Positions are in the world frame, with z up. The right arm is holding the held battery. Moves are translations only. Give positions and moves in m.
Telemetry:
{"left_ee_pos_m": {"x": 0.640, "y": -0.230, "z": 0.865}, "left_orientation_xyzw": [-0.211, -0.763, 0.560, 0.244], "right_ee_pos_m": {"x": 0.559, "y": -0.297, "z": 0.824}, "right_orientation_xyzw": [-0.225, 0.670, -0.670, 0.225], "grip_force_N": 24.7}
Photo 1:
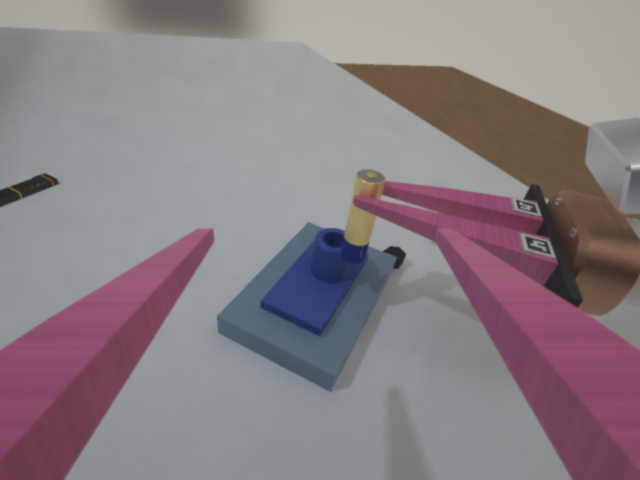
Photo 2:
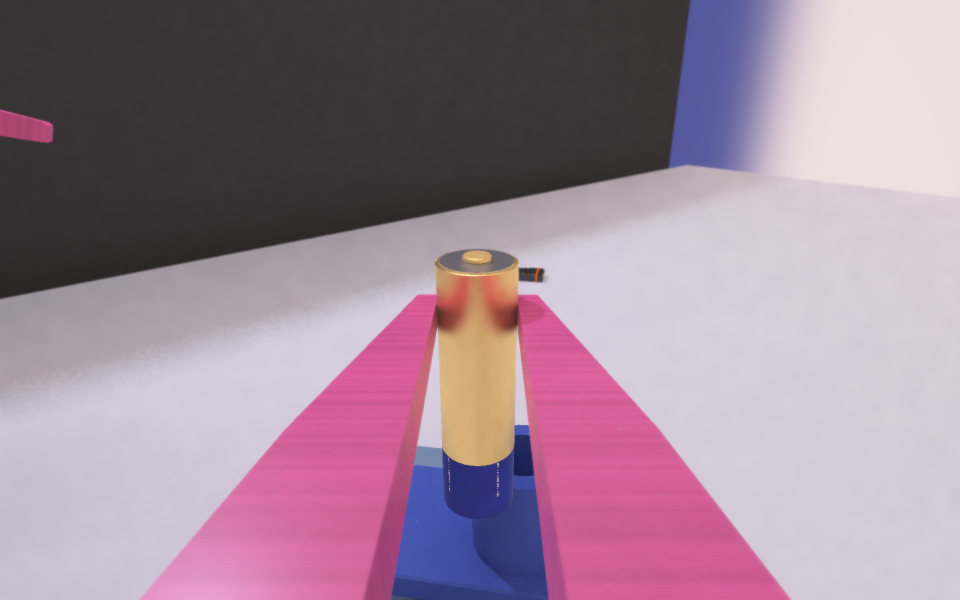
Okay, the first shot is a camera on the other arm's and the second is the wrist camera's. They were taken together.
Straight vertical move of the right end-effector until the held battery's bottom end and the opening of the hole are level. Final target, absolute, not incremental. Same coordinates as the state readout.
{"x": 0.559, "y": -0.297, "z": 0.824}
